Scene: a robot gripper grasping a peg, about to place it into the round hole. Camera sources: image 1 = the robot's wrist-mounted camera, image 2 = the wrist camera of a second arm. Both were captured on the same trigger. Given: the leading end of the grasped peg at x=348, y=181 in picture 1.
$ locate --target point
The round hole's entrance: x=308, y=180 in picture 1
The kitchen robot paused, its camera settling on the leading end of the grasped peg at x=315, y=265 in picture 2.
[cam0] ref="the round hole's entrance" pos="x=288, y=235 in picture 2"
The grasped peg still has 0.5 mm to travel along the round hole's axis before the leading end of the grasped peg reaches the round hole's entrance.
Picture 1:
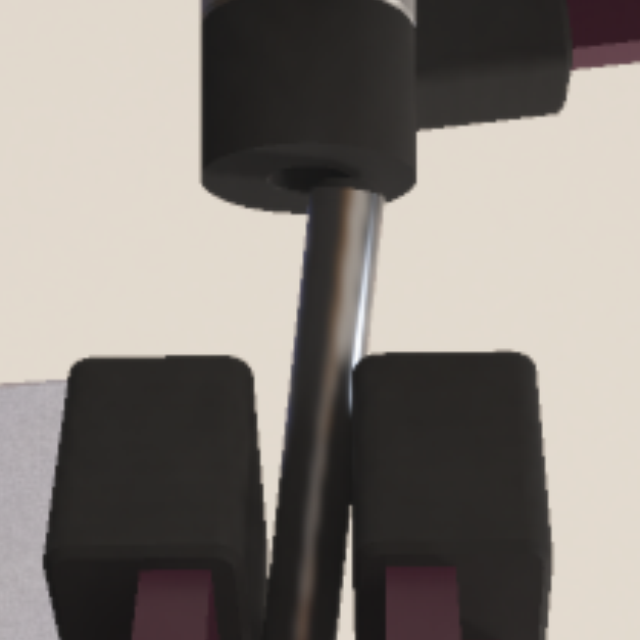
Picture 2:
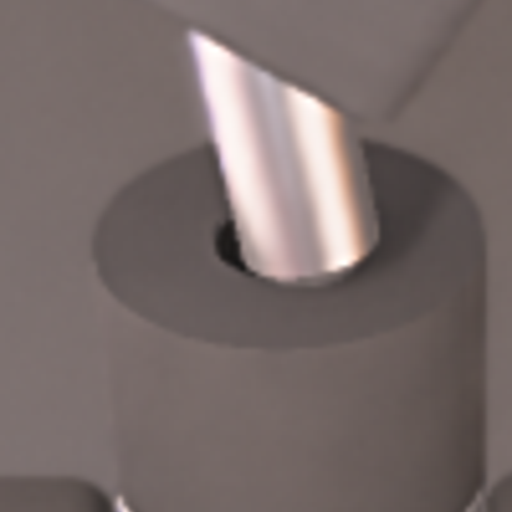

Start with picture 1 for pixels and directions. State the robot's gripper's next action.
Swing the peg's rear end 7 degrees to the right and 10 degrees nearer to the camera, pivoting on its tip. Shift the peg 2 mm to the left and 1 mm further from the camera. Then guide it straight in.
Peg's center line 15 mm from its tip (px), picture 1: x=321, y=435
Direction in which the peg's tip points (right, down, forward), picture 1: [0.11, -0.99, -0.05]
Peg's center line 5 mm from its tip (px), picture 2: x=284, y=121
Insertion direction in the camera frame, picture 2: [0.01, 0.74, 0.67]
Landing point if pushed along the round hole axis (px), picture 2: x=316, y=277
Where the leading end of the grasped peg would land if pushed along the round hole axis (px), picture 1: x=348, y=174

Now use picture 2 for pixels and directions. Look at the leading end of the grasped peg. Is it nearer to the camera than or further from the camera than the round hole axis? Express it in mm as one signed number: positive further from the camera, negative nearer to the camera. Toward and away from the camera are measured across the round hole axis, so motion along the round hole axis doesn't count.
-2

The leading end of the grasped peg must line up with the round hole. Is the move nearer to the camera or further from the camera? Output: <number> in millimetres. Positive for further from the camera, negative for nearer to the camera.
2
